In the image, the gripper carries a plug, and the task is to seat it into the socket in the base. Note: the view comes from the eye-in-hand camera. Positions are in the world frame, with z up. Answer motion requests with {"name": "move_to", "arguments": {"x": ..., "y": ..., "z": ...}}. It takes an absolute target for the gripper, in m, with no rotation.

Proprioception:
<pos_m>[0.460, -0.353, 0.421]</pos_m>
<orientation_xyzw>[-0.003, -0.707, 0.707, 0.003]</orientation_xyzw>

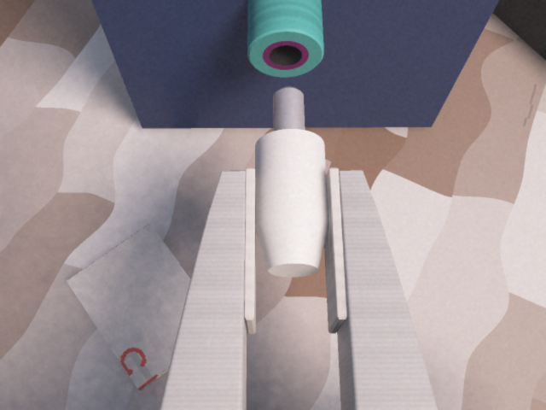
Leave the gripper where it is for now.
{"name": "move_to", "arguments": {"x": 0.460, "y": -0.353, "z": 0.421}}
